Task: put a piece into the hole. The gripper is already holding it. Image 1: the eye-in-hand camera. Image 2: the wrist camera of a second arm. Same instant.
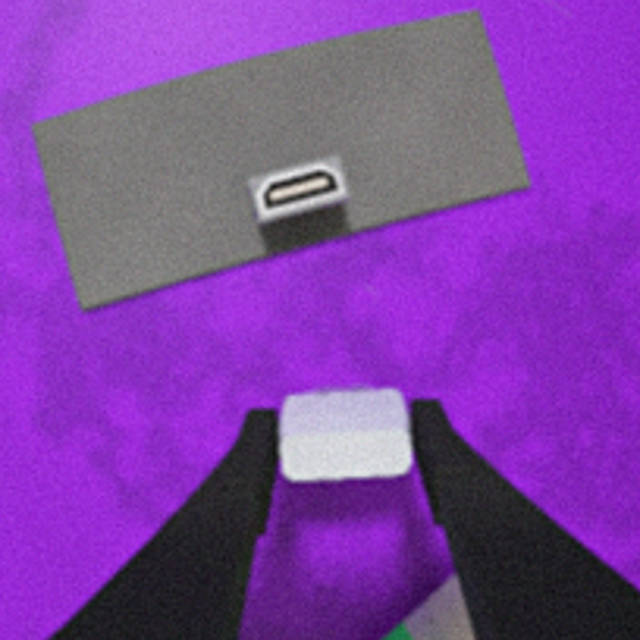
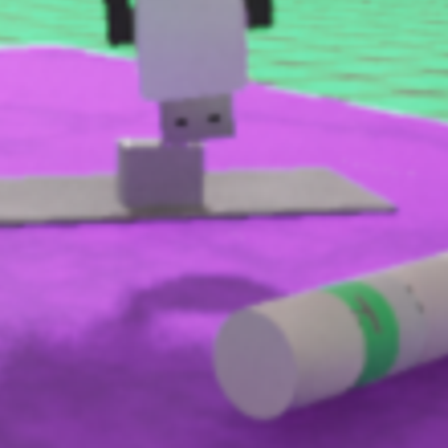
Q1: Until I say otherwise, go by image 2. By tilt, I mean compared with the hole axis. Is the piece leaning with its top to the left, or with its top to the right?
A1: Top to the left
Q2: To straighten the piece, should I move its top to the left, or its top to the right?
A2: Top to the right
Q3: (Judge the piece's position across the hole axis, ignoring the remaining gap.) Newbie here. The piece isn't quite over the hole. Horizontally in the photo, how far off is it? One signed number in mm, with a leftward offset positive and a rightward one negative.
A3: -7.4 mm
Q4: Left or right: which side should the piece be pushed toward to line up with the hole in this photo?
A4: left
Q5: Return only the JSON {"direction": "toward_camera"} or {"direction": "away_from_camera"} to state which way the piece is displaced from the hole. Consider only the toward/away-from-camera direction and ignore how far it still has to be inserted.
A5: {"direction": "toward_camera"}
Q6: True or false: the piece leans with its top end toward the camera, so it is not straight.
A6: True
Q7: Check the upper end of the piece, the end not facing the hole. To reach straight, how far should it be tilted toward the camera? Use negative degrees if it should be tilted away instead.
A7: -5.9°
